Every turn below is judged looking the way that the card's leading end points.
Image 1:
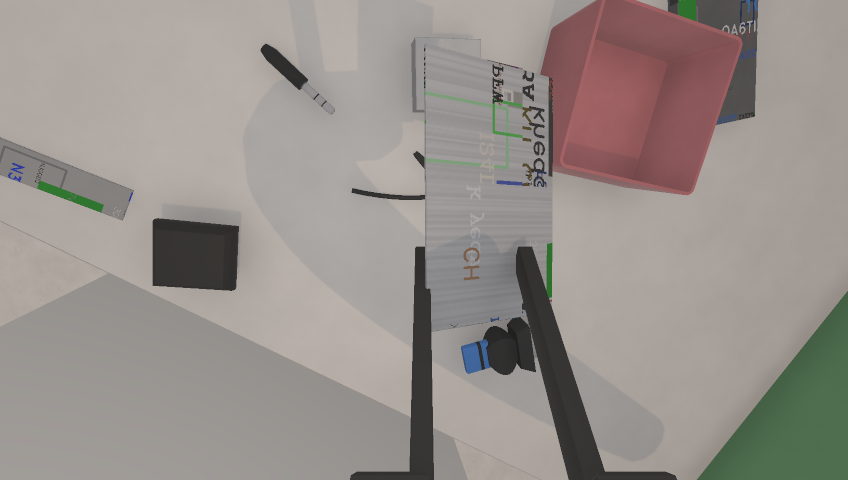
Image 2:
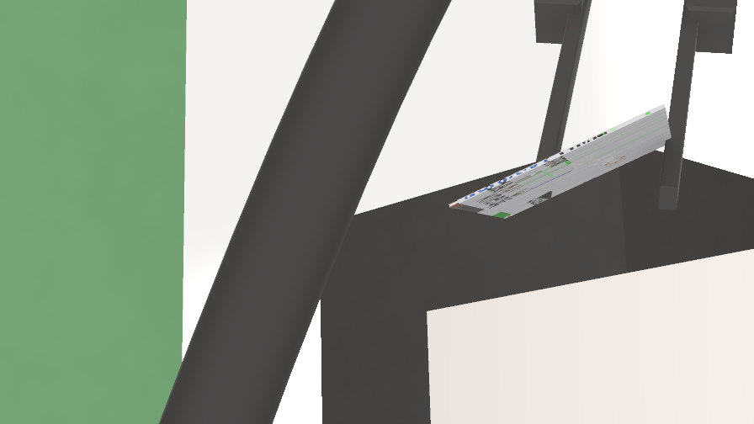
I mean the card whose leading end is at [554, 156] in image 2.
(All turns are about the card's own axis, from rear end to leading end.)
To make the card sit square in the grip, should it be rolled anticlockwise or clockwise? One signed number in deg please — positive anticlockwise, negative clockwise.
30

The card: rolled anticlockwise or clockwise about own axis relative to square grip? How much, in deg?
Clockwise, 30°
